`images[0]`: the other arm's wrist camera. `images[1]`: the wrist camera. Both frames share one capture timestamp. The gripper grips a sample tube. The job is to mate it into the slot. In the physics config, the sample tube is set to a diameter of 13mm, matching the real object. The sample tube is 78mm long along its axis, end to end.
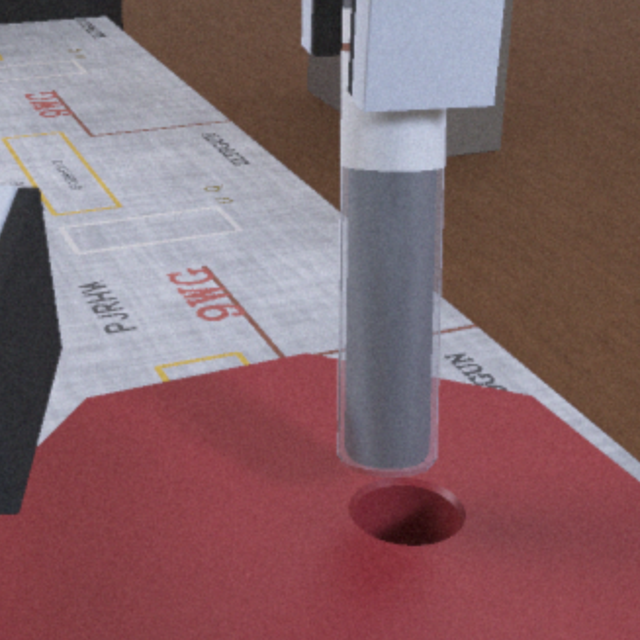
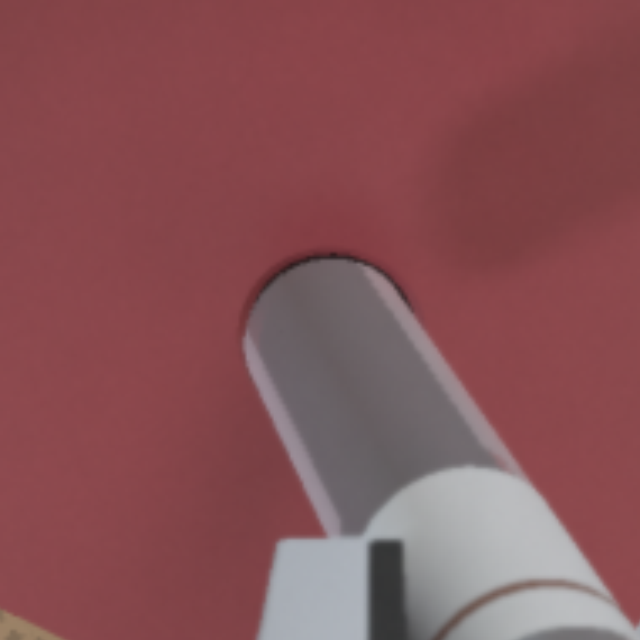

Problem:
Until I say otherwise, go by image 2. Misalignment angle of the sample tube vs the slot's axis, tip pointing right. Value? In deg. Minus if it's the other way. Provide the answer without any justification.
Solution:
-13
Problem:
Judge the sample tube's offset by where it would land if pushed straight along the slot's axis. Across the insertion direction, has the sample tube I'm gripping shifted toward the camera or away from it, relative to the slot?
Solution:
It has shifted toward the camera.
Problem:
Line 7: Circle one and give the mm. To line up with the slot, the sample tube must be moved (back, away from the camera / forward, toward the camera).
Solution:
Back, away from the camera, 3.3 mm
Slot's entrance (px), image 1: (406, 510)
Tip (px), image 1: (386, 461)
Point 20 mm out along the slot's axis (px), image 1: (415, 377)
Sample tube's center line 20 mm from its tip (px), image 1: (389, 311)
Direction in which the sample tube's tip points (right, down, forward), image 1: [-0.01, 0.99, 0.14]
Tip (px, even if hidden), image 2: (324, 334)
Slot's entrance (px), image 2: (331, 338)
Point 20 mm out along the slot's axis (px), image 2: (326, 432)
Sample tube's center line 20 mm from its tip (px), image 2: (385, 438)
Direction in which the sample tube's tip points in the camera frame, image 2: [-0.24, -0.47, 0.85]
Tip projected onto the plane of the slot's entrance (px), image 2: (326, 300)
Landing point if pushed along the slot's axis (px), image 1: (383, 514)
